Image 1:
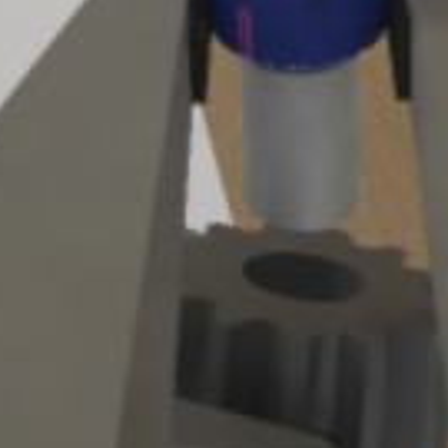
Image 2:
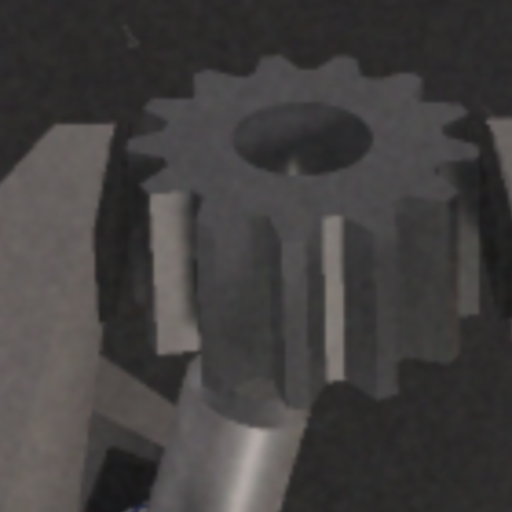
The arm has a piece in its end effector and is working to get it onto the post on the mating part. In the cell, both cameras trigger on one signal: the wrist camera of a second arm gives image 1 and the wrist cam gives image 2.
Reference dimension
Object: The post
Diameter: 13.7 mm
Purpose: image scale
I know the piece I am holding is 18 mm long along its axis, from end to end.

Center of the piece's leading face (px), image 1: (303, 276)
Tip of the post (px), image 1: (303, 208)
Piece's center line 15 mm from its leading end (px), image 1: (290, 413)
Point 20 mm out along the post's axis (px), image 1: (307, 365)
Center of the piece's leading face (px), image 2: (305, 289)
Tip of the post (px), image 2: (253, 371)
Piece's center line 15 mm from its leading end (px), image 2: (302, 162)
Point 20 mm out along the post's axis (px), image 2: (304, 200)
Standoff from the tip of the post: 11 mm
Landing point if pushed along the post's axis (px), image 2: (278, 379)
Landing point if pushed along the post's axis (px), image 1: (301, 193)
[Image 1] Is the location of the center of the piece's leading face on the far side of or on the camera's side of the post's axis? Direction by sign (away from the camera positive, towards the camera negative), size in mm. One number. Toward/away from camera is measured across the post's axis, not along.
3
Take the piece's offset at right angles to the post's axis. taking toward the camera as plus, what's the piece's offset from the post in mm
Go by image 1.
-3 mm
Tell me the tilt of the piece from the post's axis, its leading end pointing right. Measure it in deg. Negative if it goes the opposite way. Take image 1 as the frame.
7.2
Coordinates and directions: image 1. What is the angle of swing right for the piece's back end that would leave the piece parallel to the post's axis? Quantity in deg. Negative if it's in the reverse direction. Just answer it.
7.2
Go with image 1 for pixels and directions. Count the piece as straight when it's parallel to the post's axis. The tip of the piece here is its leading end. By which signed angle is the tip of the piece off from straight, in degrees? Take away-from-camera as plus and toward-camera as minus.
+17.4°
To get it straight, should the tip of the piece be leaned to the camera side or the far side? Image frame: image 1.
Lean it 17.4° to the camera side.
